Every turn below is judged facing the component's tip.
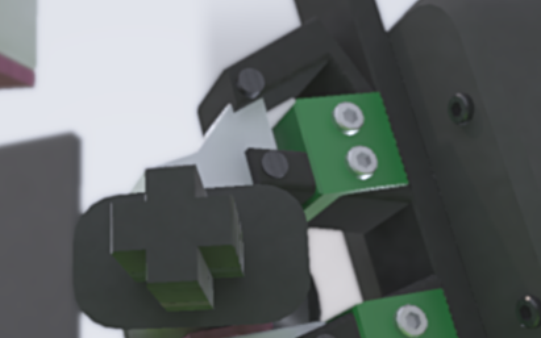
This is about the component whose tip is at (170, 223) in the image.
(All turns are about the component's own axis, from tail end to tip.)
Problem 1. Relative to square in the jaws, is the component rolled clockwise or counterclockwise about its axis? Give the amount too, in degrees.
clockwise, 12 degrees

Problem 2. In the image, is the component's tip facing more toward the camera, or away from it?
toward
